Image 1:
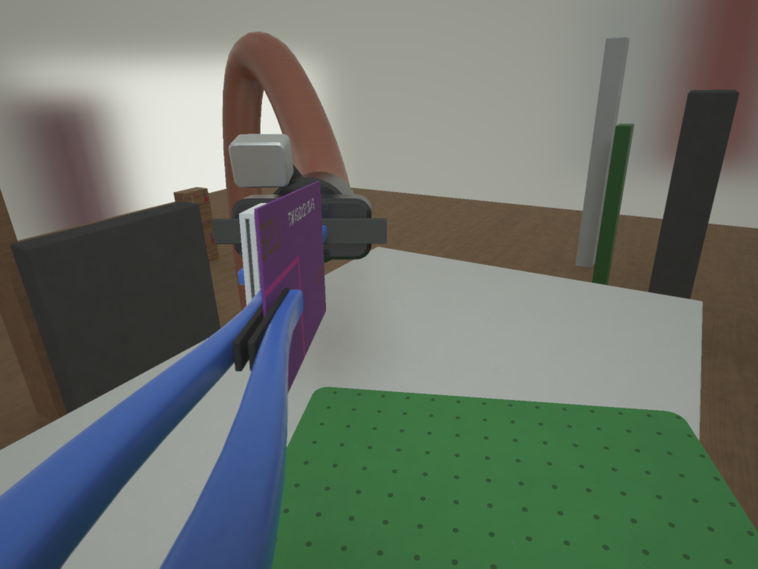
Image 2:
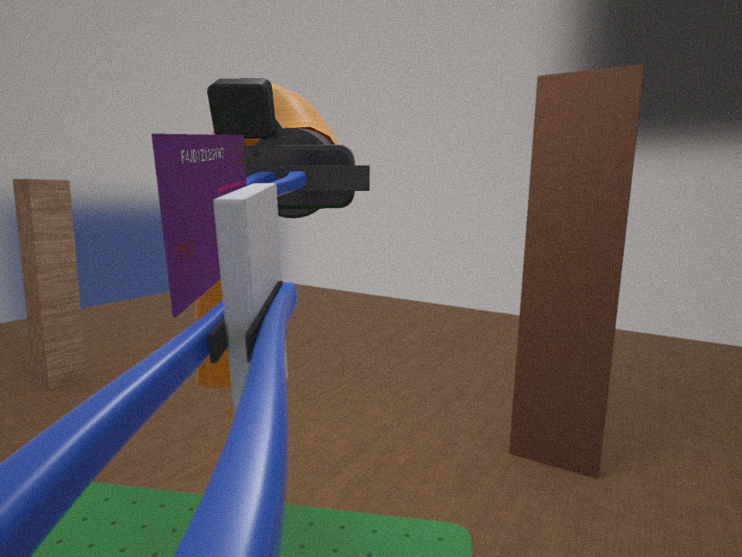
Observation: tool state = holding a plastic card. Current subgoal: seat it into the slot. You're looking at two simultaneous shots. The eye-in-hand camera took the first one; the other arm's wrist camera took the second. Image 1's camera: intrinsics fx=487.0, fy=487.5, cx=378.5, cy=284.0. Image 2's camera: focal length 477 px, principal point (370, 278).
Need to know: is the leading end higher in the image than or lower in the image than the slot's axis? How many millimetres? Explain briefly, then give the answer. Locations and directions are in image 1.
Leading end at (322, 248), slot at (252, 283)
Gap along the axis ≈ 2.8 mm
Pushed straight in, it lands at (323, 246)
Its miss has a component of 37.2 px up in the image
Scale that way ≈ 2.32 px/mm
Offset = 37.2 / 2.32 = 16.0 mm
Answer: 16.0 mm higher
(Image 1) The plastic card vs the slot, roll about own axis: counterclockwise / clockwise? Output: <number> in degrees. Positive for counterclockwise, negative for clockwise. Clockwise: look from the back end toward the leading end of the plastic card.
1
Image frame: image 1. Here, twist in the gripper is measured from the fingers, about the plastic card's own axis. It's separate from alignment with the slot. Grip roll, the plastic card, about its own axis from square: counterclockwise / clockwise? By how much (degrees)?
1° counterclockwise
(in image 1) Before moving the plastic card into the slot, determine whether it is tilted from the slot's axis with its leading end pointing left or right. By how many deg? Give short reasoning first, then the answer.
Leading end at (322, 248)
50 mm back along its center line: (296, 281)
If it were straight, that would be at (303, 281)
The difference has a component of 6.3 px left
At about 3.21 px/mm, that's 6.3 / 3.21 = 2.0 mm
Its back end leans asin(2.0 / 50) = 2° that way, so its leading end points right
Answer: 2° right
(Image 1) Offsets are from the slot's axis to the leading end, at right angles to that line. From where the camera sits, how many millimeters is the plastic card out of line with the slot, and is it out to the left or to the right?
30.8 mm, to the right
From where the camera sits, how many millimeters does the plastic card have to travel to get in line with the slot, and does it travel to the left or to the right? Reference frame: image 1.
30.8 mm, to the left
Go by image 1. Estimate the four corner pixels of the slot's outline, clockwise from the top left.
(245, 221), (248, 221), (258, 341), (254, 341)
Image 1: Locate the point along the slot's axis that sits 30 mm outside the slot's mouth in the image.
(230, 306)
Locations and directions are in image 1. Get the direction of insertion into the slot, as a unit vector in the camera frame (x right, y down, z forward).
[0.01, -0.28, 0.96]
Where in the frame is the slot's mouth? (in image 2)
(271, 285)
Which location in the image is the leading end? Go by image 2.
(163, 230)
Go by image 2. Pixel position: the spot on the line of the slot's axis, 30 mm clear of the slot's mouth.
(287, 260)
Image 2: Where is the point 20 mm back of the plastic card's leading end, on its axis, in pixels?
(190, 219)
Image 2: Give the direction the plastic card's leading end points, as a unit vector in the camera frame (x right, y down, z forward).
[-0.03, 0.28, -0.96]
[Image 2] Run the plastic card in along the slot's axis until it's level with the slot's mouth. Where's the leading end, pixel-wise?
(159, 232)
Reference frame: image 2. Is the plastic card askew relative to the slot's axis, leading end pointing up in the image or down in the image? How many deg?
0°
